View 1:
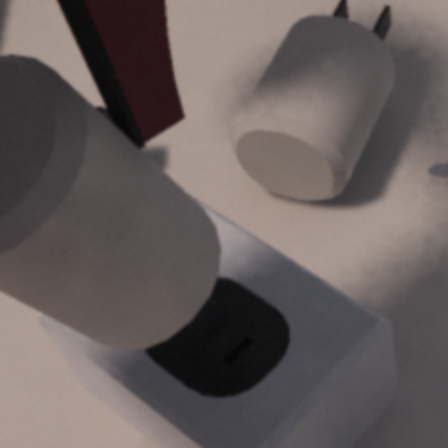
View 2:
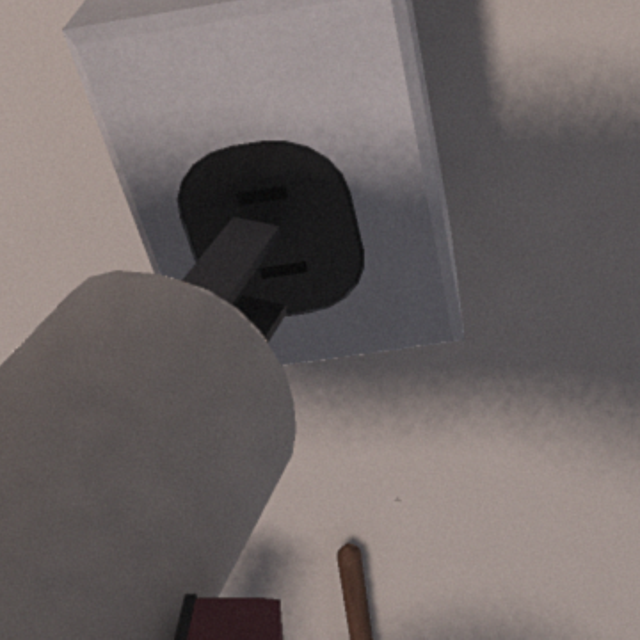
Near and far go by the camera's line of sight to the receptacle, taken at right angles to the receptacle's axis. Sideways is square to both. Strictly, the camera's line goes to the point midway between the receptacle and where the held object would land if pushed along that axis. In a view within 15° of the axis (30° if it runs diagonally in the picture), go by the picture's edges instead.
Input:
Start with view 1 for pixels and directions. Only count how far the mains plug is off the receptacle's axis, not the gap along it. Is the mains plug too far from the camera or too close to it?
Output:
Too far from the camera, by 1.0 mm.
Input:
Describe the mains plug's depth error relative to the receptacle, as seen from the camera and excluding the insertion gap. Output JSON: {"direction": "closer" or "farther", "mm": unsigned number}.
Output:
{"direction": "farther", "mm": 1.0}
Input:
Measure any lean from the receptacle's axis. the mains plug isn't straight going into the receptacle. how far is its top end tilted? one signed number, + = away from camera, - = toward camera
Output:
-7°
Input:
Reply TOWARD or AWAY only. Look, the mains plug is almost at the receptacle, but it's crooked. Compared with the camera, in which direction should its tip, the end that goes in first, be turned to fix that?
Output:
TOWARD
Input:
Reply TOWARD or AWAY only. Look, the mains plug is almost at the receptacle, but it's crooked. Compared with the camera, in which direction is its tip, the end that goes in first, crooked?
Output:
AWAY
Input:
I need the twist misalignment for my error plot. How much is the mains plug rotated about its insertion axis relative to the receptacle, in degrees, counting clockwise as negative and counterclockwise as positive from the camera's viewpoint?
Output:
-10°
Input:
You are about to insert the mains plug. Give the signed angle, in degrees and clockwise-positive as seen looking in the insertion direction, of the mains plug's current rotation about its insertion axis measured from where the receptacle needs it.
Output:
+10°
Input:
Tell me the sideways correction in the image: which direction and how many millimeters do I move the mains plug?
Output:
Right, 0.9 mm
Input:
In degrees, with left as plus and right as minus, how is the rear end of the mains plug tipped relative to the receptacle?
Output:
+18°
